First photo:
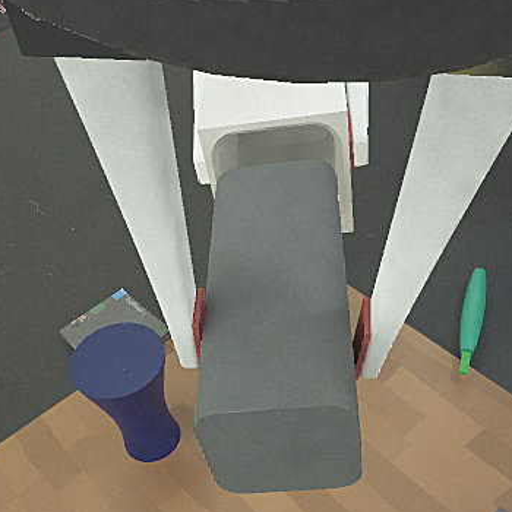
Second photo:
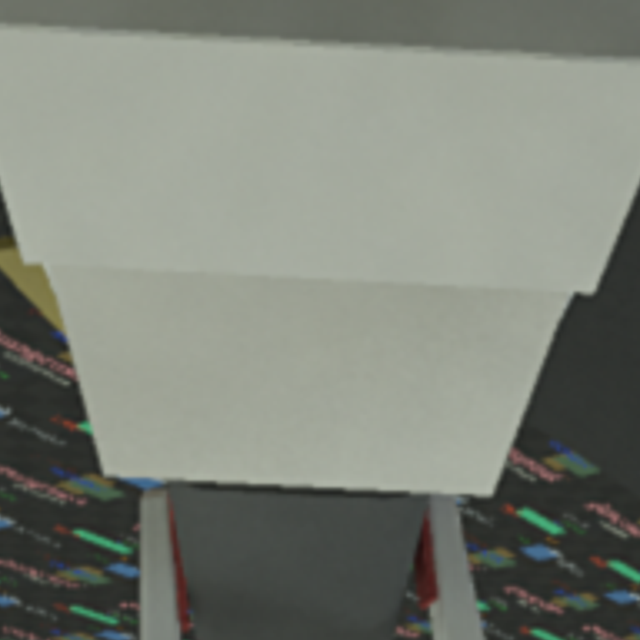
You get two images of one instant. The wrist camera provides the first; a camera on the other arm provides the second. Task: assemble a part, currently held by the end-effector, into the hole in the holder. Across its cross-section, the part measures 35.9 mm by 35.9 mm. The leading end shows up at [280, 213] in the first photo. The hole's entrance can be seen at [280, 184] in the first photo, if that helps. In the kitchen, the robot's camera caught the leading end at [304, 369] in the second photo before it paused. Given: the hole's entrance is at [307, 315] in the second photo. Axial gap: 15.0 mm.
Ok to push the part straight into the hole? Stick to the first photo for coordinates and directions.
Yes. It's lined up and straight, so guide it straight in.
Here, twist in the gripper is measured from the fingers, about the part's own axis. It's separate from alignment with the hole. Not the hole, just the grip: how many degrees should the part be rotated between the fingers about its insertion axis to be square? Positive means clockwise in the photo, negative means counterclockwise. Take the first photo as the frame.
9°
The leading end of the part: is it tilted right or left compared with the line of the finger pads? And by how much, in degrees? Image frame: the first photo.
Left, 3°
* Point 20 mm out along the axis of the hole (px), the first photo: [280, 224]
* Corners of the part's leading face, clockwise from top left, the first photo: [211, 170], [335, 155], [342, 251], [234, 263]
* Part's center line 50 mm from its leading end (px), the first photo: [281, 334]
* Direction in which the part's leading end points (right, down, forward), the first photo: [0.01, -0.79, 0.61]
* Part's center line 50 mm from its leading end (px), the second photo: [299, 502]
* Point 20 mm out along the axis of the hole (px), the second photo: [303, 384]
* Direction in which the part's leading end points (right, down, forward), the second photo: [0.03, -0.42, -0.91]
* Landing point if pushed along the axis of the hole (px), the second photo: [307, 315]
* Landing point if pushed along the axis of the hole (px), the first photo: [280, 184]
